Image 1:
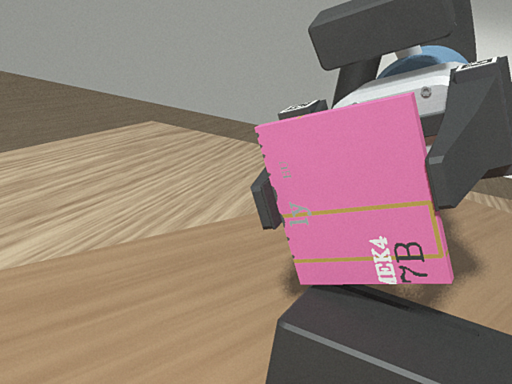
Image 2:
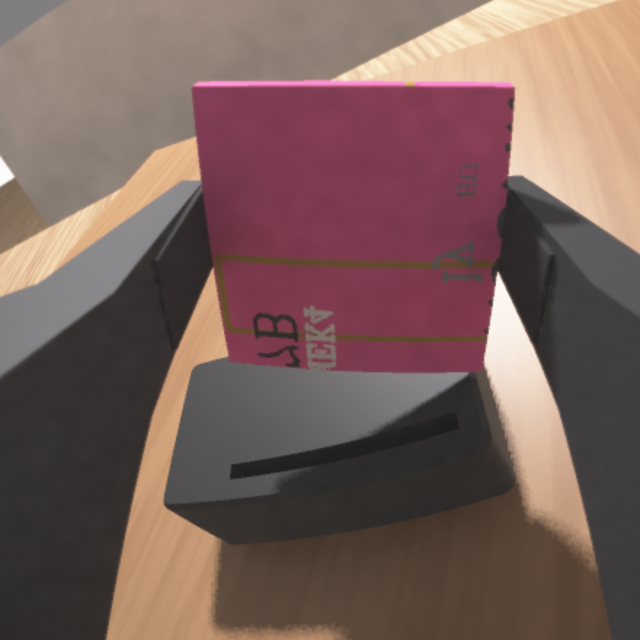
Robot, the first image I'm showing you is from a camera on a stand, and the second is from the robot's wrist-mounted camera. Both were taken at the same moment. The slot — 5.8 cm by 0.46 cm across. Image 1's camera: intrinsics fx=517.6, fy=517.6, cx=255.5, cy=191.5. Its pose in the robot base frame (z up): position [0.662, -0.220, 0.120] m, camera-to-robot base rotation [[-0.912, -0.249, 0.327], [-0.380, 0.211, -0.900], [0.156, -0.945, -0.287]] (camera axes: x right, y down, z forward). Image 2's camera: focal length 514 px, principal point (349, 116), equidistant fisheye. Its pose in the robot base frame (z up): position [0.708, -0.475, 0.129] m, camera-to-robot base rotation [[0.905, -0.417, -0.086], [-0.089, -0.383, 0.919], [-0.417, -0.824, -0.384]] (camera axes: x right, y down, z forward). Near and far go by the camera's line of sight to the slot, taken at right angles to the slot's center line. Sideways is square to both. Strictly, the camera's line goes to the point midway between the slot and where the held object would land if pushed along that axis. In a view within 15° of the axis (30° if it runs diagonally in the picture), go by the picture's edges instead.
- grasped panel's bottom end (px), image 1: (371, 281)
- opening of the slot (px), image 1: (400, 306)
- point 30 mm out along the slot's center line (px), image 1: (419, 235)
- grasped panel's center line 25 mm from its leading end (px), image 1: (355, 218)
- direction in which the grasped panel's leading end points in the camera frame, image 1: [0.28, 0.93, 0.24]
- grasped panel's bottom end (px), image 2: (354, 366)
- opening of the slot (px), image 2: (335, 453)
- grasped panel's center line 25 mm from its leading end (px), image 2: (353, 276)
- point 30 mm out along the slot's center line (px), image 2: (267, 387)
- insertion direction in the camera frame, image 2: [0.42, 0.82, 0.38]
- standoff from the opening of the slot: 12.3 mm
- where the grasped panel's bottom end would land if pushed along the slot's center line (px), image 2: (375, 392)
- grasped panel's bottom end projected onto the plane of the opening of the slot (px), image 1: (364, 311)

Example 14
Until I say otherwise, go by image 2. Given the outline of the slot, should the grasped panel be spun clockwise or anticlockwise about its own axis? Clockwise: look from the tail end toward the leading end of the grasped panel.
anticlockwise

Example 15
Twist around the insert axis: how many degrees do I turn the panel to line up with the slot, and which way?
5°, counterclockwise

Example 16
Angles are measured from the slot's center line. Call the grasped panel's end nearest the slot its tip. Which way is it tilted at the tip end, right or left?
left

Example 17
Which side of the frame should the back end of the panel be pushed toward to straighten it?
Left

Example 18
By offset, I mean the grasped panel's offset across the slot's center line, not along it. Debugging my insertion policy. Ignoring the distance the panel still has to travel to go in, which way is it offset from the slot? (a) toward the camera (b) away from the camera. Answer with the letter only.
b

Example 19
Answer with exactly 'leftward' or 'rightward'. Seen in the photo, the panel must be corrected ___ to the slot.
leftward

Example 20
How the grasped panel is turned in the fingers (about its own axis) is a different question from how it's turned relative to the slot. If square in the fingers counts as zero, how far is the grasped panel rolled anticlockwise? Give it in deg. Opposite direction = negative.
-5

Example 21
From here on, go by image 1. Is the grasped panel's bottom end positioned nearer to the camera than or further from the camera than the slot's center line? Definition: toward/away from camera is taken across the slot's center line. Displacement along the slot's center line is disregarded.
nearer

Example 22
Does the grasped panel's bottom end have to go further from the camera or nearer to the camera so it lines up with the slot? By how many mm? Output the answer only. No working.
13.1 mm further

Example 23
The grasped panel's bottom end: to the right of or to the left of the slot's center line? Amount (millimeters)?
12.4 mm left
